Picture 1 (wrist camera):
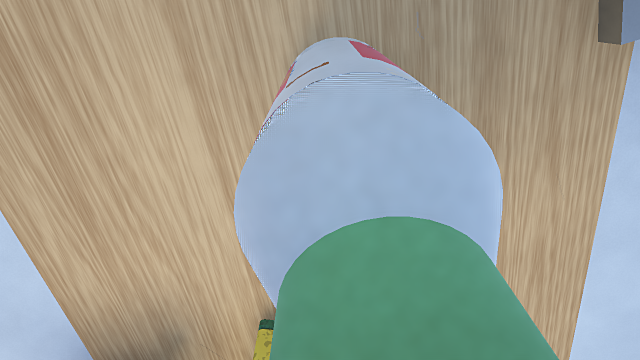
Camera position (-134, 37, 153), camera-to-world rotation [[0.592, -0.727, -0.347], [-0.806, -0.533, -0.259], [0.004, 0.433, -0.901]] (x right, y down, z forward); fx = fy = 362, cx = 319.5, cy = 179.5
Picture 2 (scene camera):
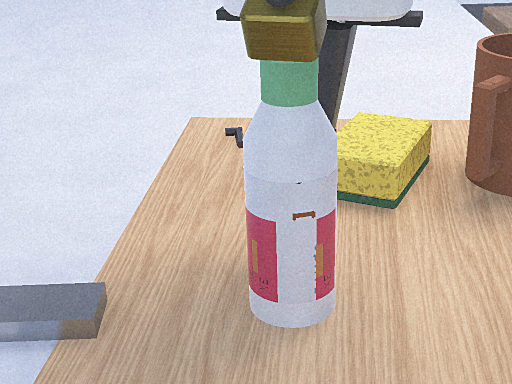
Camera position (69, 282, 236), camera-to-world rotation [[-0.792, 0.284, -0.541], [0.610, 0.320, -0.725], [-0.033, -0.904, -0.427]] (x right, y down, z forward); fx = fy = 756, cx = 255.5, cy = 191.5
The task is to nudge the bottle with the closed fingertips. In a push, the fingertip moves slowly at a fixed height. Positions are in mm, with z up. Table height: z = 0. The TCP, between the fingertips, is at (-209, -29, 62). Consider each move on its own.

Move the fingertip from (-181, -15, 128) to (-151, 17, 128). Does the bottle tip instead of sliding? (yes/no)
yes

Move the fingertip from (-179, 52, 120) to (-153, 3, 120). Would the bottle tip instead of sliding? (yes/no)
yes
